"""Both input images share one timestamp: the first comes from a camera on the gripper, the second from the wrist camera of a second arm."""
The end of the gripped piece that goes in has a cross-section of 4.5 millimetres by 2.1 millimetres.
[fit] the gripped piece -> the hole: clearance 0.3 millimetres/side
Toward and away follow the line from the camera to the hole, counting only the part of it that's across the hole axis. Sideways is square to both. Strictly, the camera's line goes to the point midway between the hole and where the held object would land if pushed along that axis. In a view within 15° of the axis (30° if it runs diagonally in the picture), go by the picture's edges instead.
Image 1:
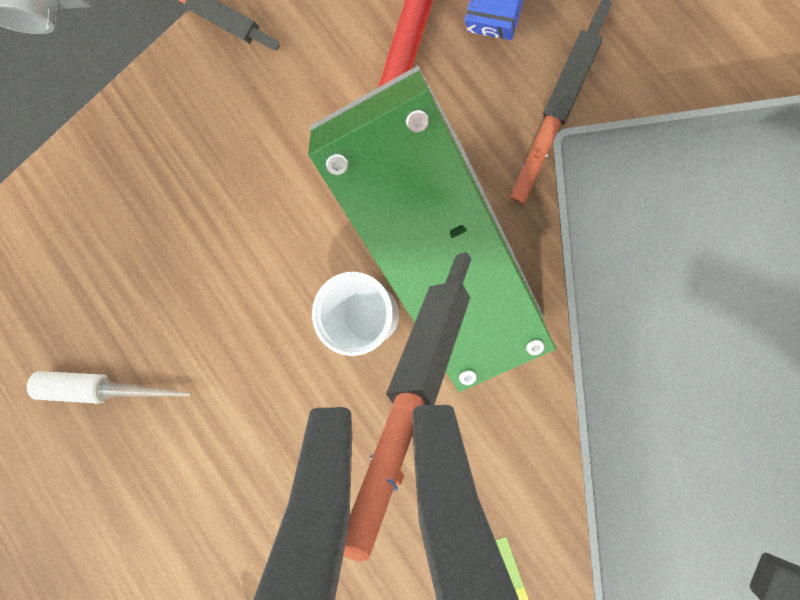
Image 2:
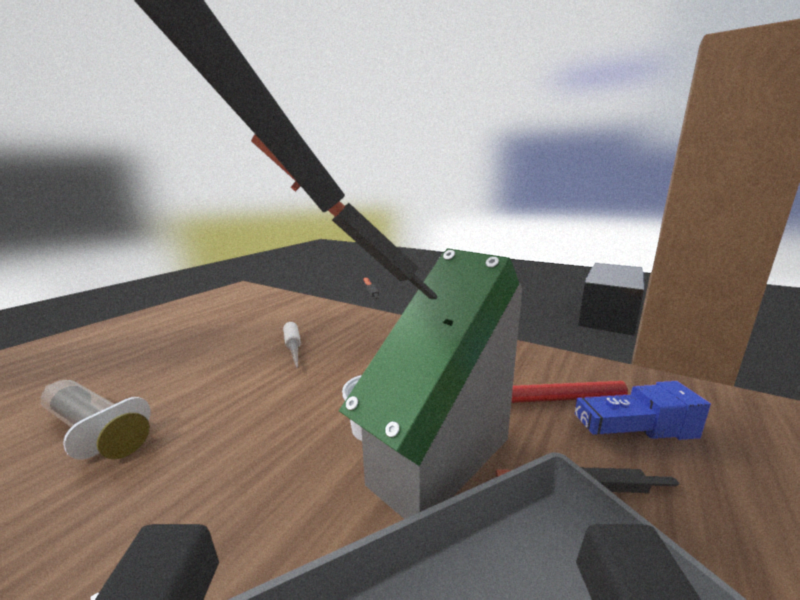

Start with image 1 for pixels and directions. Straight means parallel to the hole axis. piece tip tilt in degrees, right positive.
24
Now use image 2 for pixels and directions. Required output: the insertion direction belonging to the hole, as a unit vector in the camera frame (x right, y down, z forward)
[0.45, 0.59, 0.67]
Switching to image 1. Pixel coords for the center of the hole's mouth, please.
[457, 231]
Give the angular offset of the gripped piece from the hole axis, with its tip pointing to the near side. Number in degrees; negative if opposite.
5
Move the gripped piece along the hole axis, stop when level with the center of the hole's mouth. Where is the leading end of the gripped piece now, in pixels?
[455, 228]
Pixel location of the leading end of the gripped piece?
[463, 254]
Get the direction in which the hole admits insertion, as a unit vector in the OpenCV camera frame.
[-0.07, -0.54, 0.84]
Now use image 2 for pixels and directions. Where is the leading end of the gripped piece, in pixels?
[435, 298]
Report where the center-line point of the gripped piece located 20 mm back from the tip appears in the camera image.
[399, 265]
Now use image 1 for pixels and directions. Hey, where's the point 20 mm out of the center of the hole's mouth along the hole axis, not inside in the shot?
[469, 266]
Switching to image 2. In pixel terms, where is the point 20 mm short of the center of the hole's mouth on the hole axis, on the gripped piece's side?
[429, 293]
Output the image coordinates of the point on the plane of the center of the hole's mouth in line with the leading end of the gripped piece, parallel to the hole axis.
[449, 319]
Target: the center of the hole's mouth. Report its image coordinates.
[448, 322]
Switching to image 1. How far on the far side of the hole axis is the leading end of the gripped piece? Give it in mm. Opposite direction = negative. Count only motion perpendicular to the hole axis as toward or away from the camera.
-1.1
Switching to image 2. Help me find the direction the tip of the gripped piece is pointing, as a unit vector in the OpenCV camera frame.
[0.71, 0.62, 0.34]
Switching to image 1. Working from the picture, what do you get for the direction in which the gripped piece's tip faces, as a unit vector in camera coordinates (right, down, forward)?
[0.30, -0.67, 0.68]
